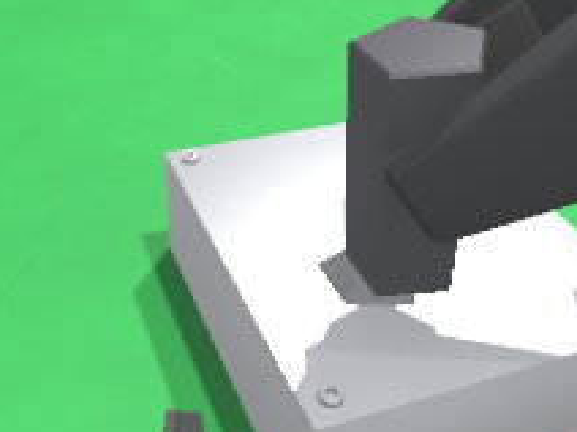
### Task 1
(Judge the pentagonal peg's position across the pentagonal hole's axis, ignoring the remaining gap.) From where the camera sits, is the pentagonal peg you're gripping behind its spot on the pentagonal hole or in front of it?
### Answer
In front
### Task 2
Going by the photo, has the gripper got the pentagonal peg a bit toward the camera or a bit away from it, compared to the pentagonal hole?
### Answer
A bit toward the camera, 9 mm.
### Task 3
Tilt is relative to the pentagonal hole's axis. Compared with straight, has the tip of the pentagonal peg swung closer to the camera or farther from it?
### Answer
farther
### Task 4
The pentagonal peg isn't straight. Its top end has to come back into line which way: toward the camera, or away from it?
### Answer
away
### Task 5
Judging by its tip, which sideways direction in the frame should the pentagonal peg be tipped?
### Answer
Left
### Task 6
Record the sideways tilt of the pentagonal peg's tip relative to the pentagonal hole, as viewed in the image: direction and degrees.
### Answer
Right, 5°
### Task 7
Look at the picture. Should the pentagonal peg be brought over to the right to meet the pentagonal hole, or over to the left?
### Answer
left
